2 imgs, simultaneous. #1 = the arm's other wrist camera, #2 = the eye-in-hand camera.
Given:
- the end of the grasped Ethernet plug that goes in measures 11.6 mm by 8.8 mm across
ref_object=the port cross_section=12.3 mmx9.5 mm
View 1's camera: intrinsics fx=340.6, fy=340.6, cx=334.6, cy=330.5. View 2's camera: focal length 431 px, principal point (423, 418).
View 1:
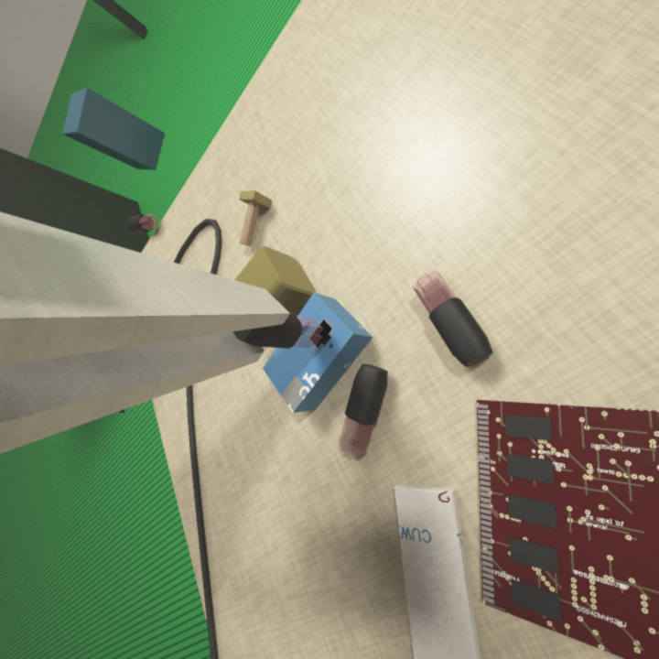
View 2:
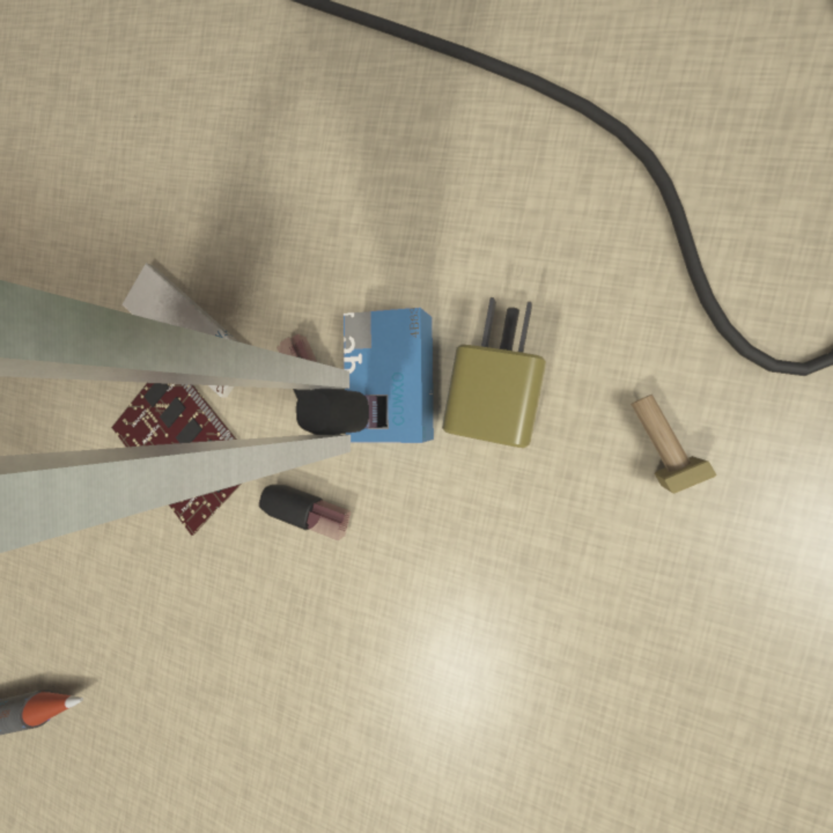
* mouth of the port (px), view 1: (320, 333)
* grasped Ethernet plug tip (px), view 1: (312, 333)
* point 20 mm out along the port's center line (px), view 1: (291, 329)
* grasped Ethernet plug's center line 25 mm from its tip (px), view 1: (271, 327)
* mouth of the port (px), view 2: (378, 411)
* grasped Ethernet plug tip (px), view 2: (368, 412)
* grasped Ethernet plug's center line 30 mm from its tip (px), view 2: (329, 411)
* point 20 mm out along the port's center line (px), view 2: (356, 412)
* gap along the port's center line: 7.2 mm
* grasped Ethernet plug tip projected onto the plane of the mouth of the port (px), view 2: (375, 411)
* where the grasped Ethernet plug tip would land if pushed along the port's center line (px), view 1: (322, 335)
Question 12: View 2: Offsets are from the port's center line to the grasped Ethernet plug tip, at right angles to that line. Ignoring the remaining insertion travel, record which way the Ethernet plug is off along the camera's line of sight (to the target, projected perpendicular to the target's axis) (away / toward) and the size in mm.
Away, 1.0 mm
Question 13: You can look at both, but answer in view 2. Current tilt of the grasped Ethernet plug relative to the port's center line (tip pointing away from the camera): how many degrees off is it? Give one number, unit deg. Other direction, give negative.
0
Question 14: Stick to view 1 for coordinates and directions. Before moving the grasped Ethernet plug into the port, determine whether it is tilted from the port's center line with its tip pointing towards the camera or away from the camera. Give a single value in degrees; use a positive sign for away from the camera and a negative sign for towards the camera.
0
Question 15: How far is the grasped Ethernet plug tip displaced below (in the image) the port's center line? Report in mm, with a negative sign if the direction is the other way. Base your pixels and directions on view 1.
0.6
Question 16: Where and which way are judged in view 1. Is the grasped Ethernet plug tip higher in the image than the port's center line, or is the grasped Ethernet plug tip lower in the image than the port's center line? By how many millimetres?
lower, 0.6 mm
